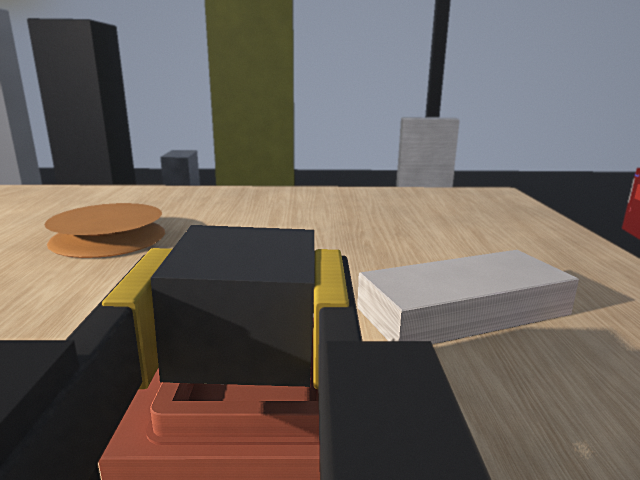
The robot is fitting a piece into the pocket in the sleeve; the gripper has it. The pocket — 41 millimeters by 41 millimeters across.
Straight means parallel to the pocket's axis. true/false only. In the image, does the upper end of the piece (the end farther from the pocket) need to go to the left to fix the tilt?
true
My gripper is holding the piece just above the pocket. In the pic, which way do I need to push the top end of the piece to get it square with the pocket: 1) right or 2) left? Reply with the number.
2
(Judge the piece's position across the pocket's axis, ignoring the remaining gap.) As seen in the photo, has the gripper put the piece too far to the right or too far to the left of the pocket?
It has put it too far to the left.
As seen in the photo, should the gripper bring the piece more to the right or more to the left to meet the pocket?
It should bring it more to the right.
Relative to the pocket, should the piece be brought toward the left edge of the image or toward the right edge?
It should be brought toward the right edge.
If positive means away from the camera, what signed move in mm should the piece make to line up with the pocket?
+11 mm
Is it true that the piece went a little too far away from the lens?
No
